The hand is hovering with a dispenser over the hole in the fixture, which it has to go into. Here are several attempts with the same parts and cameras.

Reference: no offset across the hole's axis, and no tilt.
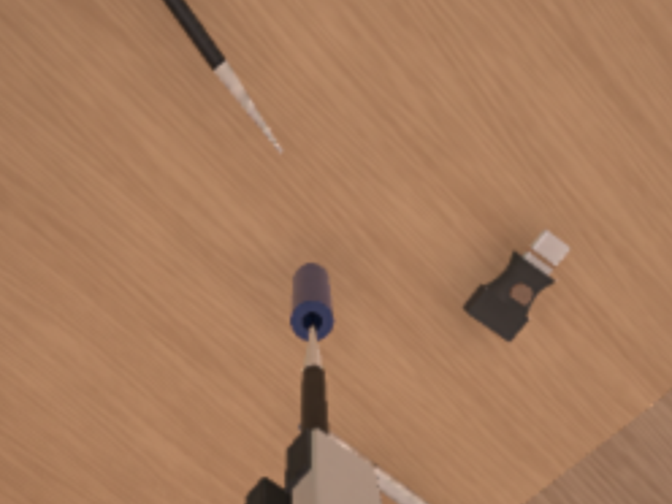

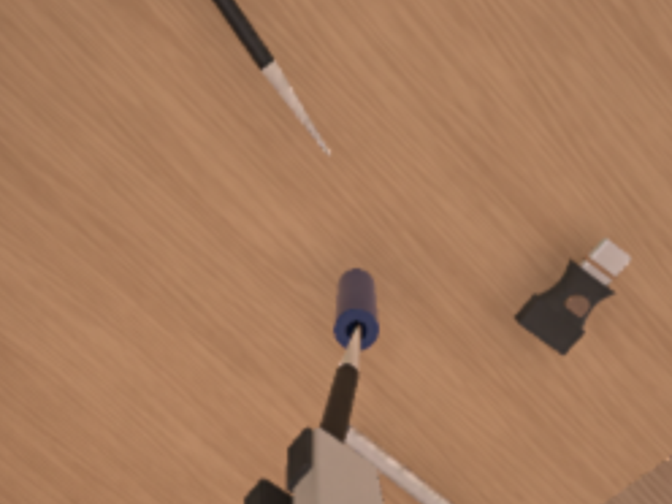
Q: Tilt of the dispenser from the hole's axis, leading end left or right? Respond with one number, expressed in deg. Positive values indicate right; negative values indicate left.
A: 5
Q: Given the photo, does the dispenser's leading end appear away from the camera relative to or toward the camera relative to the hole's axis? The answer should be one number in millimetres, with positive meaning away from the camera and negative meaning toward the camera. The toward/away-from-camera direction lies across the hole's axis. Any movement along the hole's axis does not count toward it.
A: -1
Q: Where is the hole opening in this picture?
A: (356, 330)
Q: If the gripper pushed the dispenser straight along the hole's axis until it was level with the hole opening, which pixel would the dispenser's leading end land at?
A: (359, 327)
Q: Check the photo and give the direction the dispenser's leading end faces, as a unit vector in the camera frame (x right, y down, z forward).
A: [0.15, -0.35, 0.93]

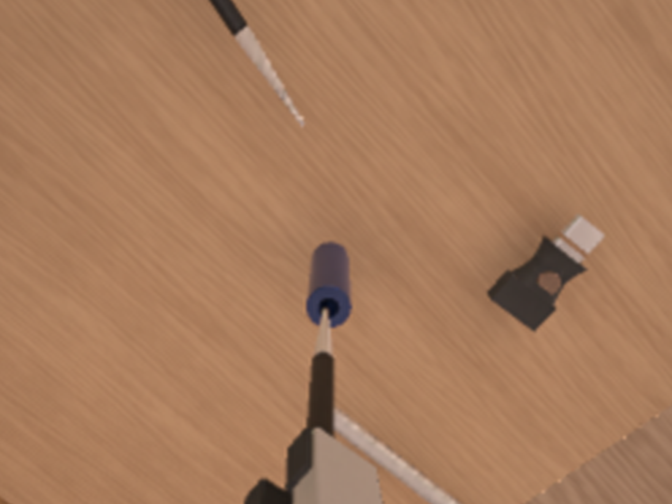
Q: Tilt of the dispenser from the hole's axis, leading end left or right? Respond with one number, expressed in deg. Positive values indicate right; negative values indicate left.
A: 0
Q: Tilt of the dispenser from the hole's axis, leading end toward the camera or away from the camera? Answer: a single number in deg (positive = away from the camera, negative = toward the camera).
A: 0
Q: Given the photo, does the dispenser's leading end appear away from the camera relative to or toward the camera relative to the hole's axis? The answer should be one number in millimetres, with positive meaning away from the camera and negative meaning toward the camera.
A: 1
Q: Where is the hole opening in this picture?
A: (328, 307)
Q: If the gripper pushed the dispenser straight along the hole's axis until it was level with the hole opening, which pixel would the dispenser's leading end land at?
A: (325, 310)
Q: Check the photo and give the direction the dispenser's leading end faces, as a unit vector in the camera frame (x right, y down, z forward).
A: [0.04, -0.41, 0.91]

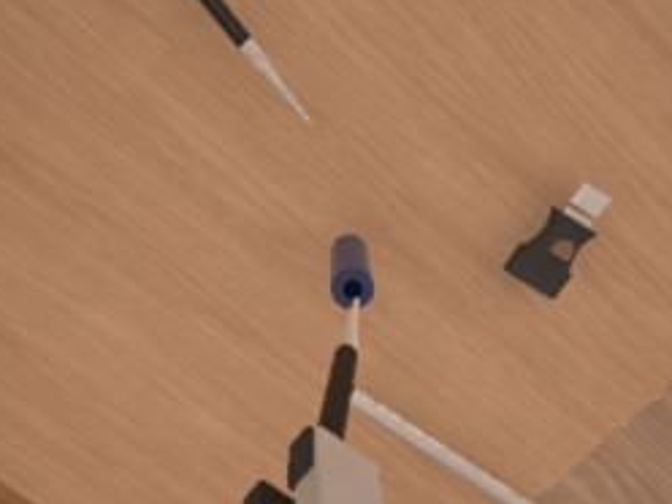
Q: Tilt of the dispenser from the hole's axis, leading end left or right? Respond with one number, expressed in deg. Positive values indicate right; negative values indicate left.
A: 7
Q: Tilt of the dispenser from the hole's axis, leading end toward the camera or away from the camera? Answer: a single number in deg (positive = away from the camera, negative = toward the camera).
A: -4
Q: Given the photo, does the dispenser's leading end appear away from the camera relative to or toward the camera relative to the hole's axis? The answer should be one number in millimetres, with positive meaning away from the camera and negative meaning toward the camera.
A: -1
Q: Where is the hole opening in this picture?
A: (352, 289)
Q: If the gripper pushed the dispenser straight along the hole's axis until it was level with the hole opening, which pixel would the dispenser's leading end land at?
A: (355, 286)
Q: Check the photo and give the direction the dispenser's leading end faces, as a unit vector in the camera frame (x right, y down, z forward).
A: [0.14, -0.44, 0.89]

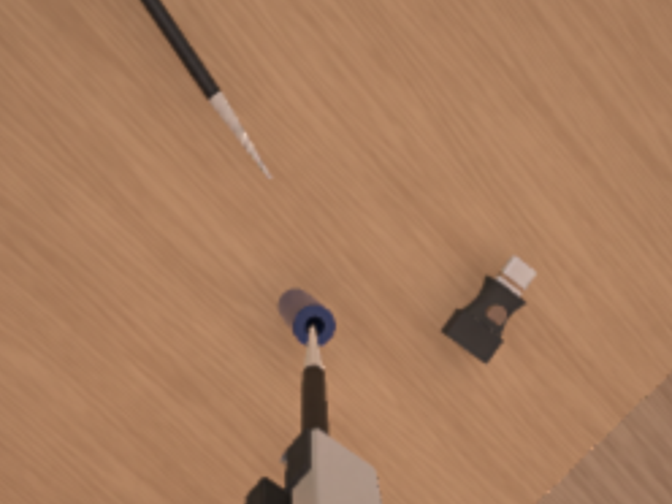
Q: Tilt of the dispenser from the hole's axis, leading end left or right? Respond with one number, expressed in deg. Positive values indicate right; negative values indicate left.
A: 8
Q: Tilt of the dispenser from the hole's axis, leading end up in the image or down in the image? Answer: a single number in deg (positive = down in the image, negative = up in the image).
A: -10
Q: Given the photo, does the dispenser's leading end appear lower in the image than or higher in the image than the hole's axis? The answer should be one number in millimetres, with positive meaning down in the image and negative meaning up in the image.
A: -1
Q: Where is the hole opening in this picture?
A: (314, 326)
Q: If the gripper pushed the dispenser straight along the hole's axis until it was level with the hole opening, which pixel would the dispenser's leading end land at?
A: (308, 324)
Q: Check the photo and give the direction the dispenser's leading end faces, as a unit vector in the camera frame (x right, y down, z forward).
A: [0.00, -0.35, 0.94]

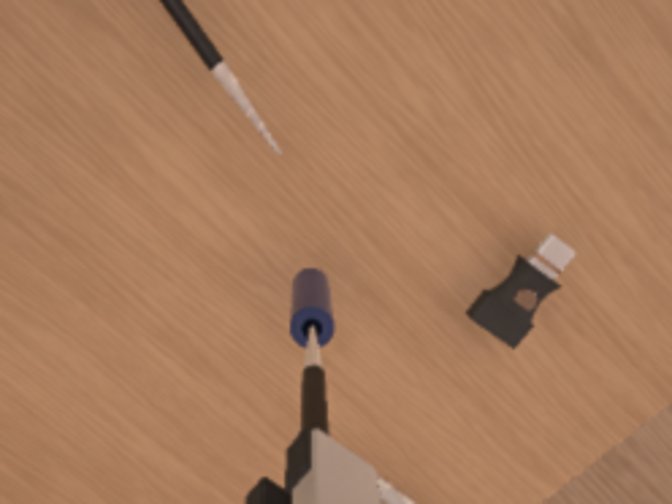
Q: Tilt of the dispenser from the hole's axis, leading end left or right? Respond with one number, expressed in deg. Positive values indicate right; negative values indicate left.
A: 0
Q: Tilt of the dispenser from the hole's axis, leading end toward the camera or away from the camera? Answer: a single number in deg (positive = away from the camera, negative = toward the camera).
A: 0
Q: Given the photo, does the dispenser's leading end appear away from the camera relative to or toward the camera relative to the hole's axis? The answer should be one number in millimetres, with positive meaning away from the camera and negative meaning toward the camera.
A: 0
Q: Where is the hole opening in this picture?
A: (312, 328)
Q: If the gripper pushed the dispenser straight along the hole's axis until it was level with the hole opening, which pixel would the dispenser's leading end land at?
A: (312, 328)
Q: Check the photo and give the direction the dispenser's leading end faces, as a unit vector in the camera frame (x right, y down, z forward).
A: [0.00, -0.35, 0.94]

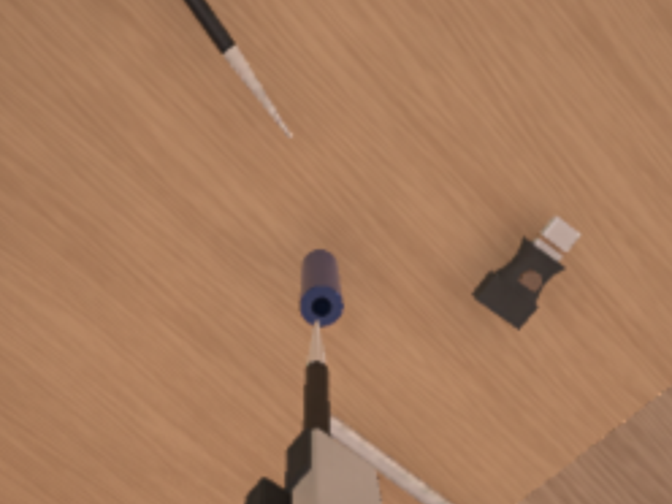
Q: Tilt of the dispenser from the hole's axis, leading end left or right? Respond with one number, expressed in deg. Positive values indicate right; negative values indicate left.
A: 0
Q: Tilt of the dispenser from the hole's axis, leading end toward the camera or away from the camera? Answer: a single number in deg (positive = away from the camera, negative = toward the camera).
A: -1
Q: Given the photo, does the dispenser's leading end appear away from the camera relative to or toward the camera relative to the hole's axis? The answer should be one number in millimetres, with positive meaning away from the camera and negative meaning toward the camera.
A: 3
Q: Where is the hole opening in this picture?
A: (321, 306)
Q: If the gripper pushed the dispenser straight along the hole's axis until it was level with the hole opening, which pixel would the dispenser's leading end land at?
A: (316, 314)
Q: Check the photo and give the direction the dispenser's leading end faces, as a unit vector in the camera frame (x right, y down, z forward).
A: [0.01, -0.37, 0.93]

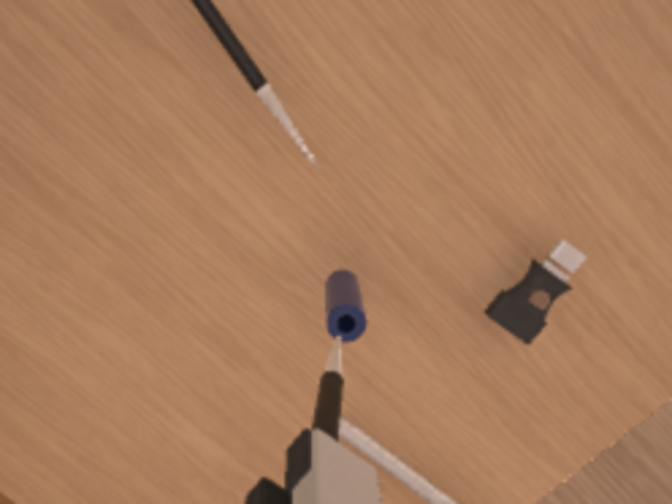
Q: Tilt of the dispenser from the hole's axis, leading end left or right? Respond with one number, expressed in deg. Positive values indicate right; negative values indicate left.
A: 4
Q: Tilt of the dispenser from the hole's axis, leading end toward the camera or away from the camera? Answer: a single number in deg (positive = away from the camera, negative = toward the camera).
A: 2
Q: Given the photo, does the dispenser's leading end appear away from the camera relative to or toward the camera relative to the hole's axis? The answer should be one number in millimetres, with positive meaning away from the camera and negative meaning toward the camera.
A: -5
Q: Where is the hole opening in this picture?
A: (346, 323)
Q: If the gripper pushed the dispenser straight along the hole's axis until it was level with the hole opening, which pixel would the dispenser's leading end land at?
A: (336, 313)
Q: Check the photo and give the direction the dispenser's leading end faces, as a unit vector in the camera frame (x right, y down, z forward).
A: [0.08, -0.32, 0.95]
